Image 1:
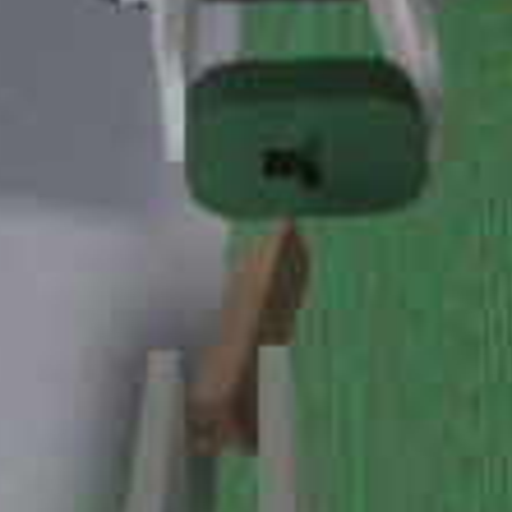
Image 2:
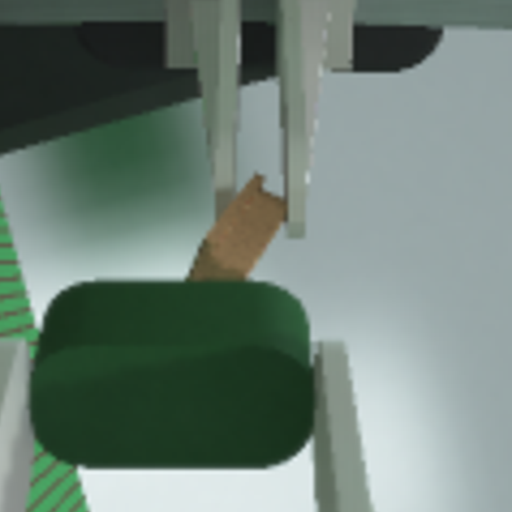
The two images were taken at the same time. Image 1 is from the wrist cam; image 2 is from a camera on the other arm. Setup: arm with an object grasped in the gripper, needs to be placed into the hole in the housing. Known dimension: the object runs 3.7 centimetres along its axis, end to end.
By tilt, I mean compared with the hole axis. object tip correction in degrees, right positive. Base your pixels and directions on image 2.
14

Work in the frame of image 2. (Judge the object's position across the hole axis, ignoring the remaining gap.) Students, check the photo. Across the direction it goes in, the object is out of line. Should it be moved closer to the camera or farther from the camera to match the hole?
Closer

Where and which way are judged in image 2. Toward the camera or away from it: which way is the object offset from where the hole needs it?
Away

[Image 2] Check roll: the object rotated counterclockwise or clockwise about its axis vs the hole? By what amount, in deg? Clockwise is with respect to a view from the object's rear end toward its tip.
21 degrees counterclockwise

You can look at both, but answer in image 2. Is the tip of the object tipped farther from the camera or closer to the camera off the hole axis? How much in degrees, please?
9 degrees closer
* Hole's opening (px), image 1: (292, 163)
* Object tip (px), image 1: (274, 242)
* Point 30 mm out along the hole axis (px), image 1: (301, 266)
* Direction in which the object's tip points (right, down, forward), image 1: [0.19, -0.73, 0.66]
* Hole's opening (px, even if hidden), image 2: (192, 343)
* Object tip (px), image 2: (216, 273)
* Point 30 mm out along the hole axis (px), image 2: (196, 237)
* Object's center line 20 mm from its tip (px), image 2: (246, 231)
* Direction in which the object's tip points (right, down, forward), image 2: [-0.25, 0.46, -0.85]
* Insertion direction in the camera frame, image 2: [-0.02, 0.61, -0.79]
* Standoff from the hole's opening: 21.1 mm
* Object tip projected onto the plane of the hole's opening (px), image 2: (215, 351)
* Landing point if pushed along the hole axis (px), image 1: (270, 172)

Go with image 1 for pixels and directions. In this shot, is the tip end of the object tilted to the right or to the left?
It's tilted to the right.

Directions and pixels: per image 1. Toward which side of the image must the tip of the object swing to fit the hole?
Left
